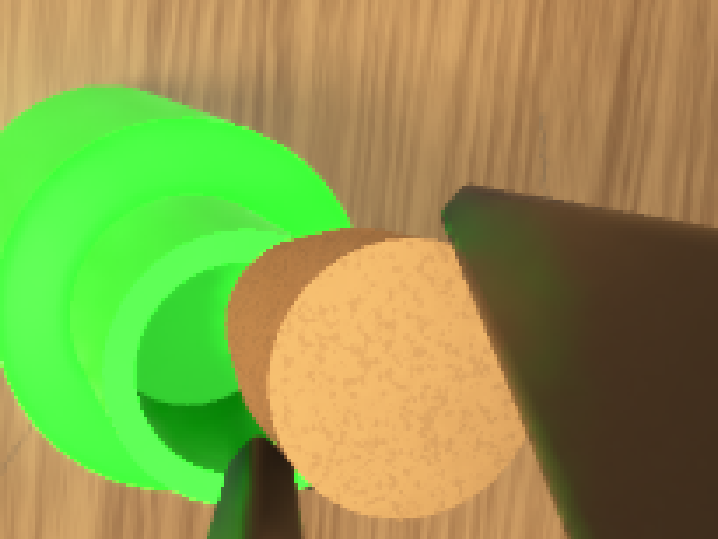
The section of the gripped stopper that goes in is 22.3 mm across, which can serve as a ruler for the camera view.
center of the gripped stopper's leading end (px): [308, 321]
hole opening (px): [242, 369]
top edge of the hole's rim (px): [242, 261]
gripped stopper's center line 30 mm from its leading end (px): [398, 374]
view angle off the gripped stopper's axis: 17°
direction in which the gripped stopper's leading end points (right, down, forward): [-0.20, -0.12, 0.97]
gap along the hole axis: 6.7 mm
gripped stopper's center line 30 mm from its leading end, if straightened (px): [391, 385]
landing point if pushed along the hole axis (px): [293, 309]

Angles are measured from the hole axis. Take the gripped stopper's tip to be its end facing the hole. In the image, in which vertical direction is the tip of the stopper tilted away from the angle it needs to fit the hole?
Down

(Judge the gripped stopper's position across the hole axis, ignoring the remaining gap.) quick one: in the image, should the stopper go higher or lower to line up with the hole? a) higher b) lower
b

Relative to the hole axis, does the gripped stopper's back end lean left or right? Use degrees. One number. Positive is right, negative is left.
1
